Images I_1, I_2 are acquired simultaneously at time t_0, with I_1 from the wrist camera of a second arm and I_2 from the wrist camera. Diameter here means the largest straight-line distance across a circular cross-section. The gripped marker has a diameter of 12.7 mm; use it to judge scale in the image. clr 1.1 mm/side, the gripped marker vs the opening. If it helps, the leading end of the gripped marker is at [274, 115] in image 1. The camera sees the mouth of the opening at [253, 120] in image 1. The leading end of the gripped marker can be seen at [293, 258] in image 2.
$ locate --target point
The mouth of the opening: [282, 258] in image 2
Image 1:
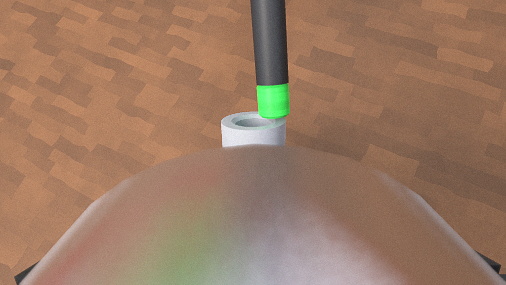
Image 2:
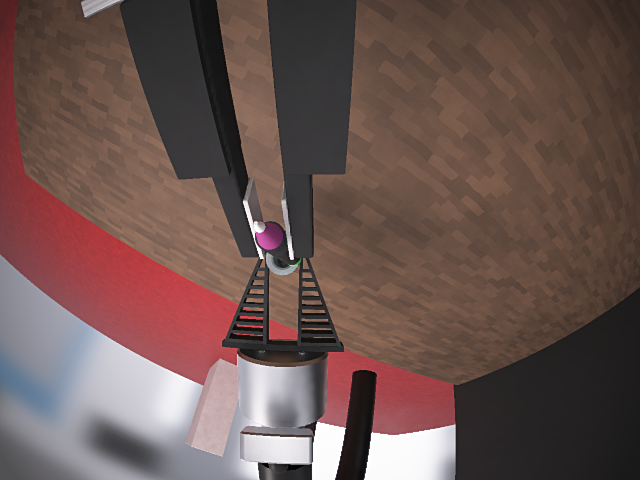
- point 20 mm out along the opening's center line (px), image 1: [252, 70]
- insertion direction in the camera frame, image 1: [0.02, 0.93, 0.36]
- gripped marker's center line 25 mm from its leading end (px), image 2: [290, 254]
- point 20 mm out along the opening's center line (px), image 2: [280, 257]
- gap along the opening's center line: 1.5 mm
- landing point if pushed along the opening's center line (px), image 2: [293, 258]
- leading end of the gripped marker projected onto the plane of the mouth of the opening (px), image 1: [274, 119]
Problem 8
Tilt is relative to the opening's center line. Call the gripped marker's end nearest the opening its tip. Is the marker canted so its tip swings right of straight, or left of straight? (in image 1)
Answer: Right
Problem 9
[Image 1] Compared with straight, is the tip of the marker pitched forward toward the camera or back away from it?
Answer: The tip is pitched forward toward the camera.
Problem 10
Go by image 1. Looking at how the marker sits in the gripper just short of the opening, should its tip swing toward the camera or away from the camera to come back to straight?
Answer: Its tip should swing 3° away from the camera.
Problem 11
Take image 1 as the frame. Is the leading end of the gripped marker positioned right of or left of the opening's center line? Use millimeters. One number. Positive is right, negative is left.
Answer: 8.6
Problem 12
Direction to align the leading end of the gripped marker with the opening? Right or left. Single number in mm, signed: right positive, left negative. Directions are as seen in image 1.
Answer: -8.6
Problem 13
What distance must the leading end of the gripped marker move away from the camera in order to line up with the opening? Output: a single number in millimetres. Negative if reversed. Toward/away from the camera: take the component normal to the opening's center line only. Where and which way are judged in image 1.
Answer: -0.9
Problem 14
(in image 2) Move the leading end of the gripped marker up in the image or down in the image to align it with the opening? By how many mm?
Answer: 0.4 mm down
